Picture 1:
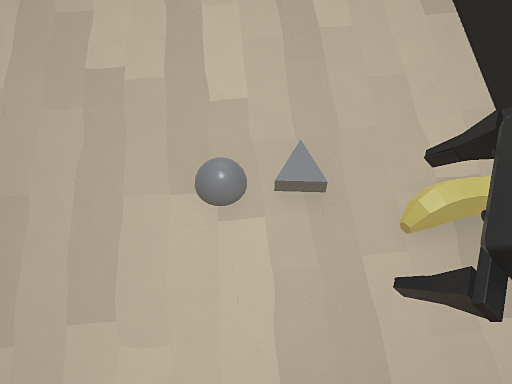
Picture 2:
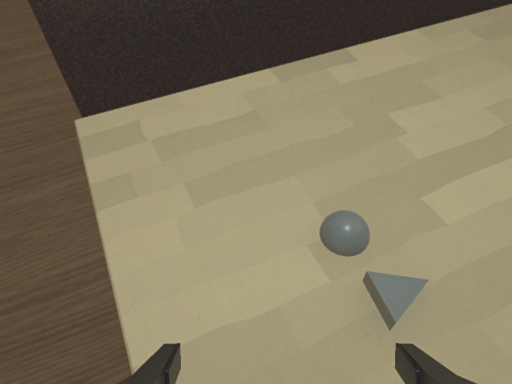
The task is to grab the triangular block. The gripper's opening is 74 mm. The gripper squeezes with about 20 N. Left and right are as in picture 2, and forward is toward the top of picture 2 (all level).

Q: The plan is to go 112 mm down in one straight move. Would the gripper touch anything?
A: No.
